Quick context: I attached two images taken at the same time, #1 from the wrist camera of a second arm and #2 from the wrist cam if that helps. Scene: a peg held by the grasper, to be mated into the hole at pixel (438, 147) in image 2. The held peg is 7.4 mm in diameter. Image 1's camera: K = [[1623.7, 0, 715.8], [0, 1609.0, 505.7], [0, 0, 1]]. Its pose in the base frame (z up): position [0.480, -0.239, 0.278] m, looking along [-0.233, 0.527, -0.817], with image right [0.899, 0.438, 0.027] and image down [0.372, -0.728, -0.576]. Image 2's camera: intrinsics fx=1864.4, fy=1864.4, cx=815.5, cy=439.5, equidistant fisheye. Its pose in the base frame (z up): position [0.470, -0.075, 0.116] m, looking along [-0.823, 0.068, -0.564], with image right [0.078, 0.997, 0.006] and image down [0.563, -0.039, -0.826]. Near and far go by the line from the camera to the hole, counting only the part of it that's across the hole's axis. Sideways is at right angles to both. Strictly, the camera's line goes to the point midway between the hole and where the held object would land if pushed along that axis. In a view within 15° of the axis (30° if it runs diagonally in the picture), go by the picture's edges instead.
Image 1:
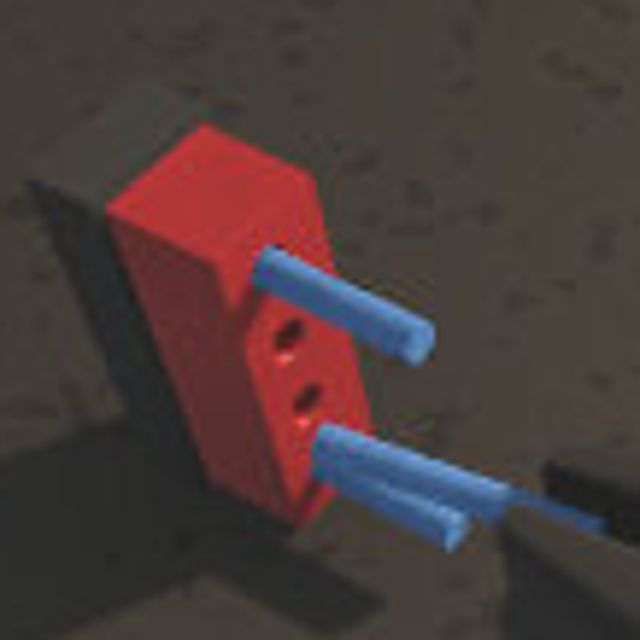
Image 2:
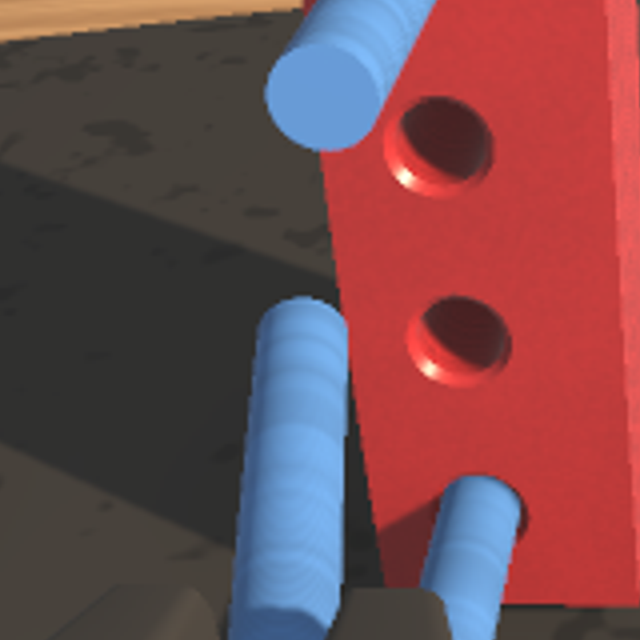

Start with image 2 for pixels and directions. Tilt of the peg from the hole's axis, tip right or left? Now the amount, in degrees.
left, 11 degrees
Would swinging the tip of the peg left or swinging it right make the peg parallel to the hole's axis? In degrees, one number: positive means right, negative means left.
11
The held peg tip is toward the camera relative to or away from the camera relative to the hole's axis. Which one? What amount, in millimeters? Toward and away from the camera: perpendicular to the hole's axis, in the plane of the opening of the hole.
away, 14 mm
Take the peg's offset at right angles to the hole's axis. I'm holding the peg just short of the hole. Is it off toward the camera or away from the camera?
It's off away from the camera.
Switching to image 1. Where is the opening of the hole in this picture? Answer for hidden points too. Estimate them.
[289, 340]
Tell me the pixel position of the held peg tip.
[321, 441]
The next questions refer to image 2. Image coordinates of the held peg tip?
[303, 336]
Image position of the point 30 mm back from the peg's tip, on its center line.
[286, 583]
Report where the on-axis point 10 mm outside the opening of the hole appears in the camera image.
[416, 201]
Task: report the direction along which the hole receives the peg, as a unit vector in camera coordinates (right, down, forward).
[0.00, -0.56, 0.83]
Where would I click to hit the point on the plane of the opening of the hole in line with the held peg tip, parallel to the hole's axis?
[337, 259]
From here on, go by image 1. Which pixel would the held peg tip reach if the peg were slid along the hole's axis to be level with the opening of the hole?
[265, 412]
